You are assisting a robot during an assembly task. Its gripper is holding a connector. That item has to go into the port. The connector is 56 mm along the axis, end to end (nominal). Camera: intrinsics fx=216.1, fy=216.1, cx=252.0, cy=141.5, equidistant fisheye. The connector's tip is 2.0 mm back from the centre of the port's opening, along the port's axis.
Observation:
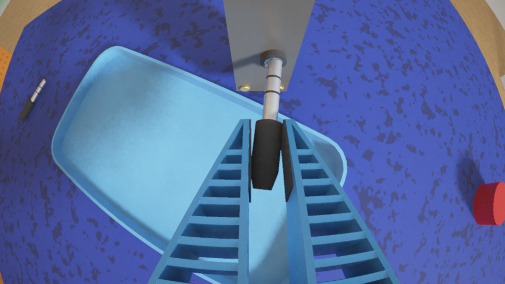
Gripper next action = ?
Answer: Tilt the connector's tail end 6.6° to the right, pivoting on its tip. Shift the connector 0.0008 m to the left and 0.0040 m further from the camera. Then guide it straight in.
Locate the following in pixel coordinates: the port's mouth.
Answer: (273, 62)
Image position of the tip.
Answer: (275, 61)
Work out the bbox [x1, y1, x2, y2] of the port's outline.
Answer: [266, 58, 280, 66]
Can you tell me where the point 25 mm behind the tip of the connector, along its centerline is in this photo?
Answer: (270, 112)
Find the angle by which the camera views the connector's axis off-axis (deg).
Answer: 55.8°
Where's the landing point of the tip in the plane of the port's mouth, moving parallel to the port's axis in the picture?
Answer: (274, 58)
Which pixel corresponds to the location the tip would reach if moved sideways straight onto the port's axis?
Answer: (273, 66)
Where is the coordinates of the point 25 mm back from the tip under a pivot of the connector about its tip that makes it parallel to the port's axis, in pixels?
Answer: (277, 112)
